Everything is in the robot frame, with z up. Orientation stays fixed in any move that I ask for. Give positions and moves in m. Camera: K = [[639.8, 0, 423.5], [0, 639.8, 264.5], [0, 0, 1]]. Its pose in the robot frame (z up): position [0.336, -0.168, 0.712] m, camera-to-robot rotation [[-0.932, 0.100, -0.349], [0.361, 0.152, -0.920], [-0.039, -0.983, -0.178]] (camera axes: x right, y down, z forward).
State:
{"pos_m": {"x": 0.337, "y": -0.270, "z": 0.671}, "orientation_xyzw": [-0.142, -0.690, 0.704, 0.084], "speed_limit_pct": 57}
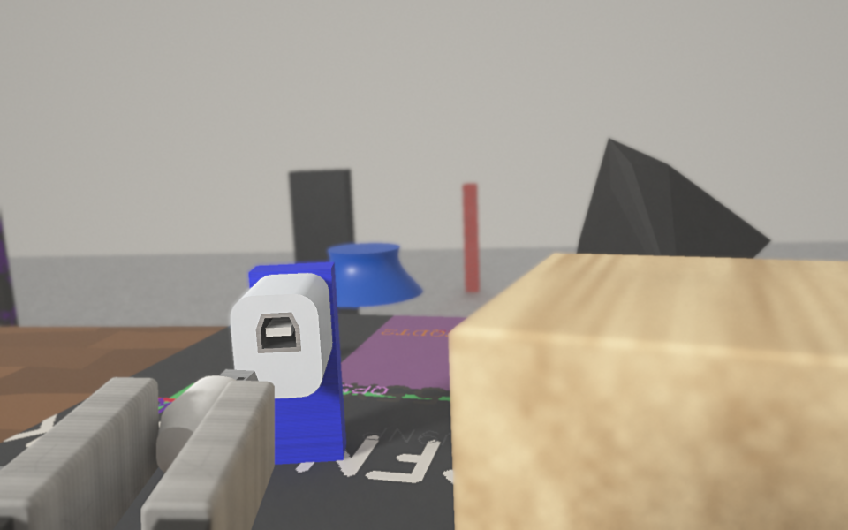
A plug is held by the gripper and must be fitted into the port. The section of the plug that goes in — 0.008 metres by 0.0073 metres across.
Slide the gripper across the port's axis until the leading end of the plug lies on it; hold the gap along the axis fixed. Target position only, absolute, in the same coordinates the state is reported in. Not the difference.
{"x": 0.336, "y": -0.270, "z": 0.671}
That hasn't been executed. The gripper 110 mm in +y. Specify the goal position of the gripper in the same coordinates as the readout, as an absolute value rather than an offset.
{"x": 0.337, "y": -0.160, "z": 0.671}
